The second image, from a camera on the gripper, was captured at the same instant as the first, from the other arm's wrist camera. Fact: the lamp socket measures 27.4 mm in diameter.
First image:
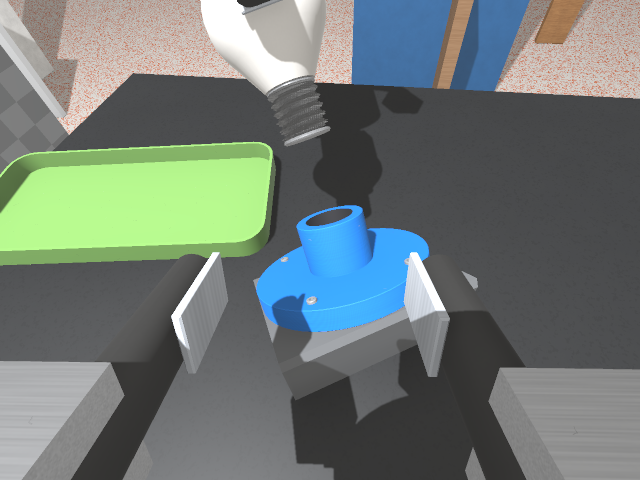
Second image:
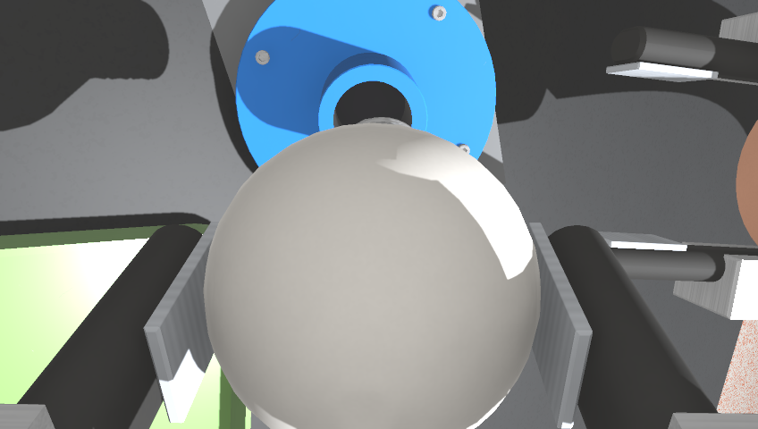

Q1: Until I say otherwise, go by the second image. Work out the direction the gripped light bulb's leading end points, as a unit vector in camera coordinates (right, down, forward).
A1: [0.03, -0.47, 0.88]

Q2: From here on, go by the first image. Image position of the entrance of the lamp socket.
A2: [328, 216]

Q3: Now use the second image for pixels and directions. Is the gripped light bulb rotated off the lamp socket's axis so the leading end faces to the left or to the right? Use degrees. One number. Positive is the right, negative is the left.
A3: 5

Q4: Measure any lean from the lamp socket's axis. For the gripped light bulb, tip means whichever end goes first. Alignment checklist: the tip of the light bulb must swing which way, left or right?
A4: left

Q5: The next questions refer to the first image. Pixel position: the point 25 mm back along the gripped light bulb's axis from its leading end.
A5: [290, 88]

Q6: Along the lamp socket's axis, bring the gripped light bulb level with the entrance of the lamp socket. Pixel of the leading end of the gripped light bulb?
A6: [329, 217]

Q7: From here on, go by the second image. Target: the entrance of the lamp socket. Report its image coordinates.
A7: [372, 120]

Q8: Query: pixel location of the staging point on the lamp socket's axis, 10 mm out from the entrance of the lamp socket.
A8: [373, 128]

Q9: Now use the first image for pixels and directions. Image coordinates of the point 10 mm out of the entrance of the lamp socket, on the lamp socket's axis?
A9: [324, 199]

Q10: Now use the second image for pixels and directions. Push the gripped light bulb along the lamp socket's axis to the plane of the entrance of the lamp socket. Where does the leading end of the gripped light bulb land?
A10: [375, 120]

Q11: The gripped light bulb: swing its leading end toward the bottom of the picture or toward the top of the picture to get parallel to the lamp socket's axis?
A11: Down

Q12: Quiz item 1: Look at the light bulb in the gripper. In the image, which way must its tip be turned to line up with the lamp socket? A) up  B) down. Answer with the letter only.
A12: B

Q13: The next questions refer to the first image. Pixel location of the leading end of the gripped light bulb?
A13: [308, 138]

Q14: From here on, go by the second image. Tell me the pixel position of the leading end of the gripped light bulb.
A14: [382, 160]

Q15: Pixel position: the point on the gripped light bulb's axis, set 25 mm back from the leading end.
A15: [379, 200]

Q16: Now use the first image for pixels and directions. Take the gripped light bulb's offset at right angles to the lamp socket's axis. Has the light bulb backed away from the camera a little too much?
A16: No

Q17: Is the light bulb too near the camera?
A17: Yes

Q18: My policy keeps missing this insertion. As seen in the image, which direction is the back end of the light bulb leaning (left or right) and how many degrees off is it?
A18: Left, 4 degrees

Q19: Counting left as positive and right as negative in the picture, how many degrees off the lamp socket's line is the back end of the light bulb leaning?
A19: 4°
